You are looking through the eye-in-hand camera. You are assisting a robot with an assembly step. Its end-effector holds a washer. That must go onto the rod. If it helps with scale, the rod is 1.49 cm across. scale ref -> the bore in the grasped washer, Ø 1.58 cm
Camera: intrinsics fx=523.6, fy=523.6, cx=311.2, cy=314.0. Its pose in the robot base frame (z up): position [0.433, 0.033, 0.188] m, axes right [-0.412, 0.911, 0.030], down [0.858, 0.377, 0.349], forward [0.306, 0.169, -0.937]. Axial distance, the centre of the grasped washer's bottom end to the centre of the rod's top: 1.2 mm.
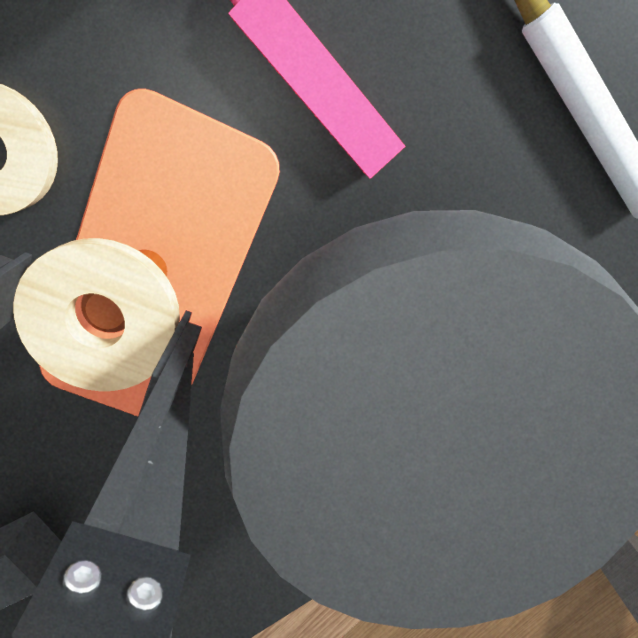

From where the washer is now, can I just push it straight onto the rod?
Yes. It's lined up and straight, so slide it straight on.
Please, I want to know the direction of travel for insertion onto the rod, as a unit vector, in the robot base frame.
[0.00, 0.00, -1.00]
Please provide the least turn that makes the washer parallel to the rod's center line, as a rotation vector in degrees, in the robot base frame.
[0, 0, 0]
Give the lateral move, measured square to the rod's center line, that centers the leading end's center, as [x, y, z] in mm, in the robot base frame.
[0.0, 0.0, 0.0]
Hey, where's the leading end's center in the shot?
[104, 312]
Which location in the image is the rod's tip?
[105, 311]
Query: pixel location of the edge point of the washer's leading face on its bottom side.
[113, 379]
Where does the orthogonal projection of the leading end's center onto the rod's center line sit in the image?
[104, 312]
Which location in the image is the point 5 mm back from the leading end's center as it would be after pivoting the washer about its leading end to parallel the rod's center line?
[97, 318]
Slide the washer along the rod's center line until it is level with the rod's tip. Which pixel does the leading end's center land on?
[105, 311]
